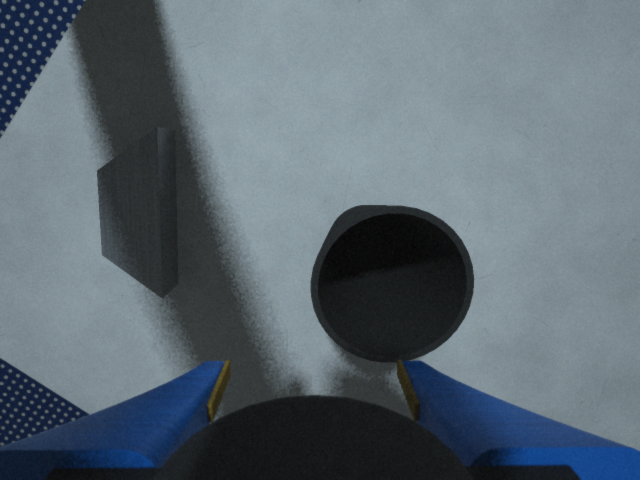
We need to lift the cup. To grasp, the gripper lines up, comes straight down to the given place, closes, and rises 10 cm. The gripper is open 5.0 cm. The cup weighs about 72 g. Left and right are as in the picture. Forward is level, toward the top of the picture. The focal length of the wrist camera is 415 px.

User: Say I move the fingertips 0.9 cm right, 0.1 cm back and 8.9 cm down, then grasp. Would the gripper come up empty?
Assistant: No
